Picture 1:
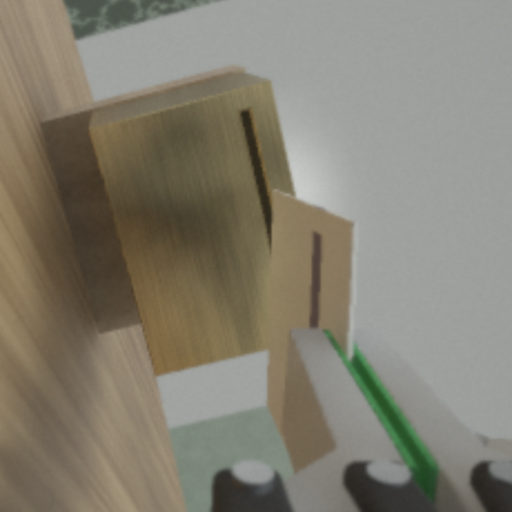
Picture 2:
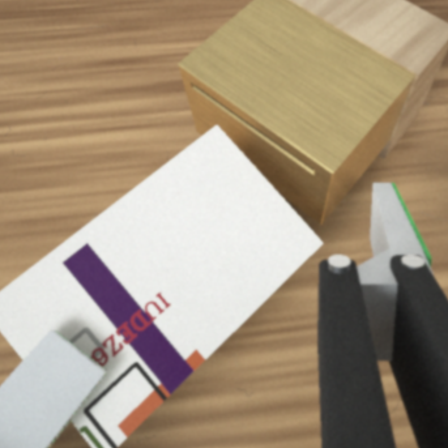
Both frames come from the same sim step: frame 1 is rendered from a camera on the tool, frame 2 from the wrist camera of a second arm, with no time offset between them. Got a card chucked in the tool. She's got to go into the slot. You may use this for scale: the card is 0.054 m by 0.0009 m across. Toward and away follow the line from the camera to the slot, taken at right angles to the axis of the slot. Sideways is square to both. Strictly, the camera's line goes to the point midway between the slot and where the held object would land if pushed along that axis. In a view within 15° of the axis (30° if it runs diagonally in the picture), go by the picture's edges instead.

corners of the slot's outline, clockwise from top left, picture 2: [192, 83], [312, 169], [312, 172], [193, 87]
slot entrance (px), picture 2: [249, 126]

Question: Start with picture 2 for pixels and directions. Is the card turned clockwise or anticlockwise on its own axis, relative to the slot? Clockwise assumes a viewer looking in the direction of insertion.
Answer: clockwise

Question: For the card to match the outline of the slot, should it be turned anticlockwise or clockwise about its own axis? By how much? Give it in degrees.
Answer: anticlockwise, 15°
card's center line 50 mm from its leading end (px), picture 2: [148, 288]
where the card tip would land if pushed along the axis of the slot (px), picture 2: [288, 161]

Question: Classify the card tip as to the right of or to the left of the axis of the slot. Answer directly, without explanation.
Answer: right

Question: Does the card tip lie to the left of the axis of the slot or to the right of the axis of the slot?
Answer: right
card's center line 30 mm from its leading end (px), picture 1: [290, 322]
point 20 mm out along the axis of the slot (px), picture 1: [283, 234]

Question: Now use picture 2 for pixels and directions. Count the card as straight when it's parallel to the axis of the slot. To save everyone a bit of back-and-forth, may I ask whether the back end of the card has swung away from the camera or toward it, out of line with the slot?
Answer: Away
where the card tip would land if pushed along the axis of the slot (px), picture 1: [264, 286]
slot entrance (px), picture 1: [269, 217]

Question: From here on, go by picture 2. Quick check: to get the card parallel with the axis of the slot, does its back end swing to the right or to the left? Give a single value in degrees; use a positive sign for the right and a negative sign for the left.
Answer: 6
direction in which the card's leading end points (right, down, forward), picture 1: [0.07, -0.12, 0.99]
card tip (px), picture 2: [269, 182]
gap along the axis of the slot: 10.7 mm
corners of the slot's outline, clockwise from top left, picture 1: [240, 112], [249, 110], [296, 315], [287, 318]
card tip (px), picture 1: [271, 298]
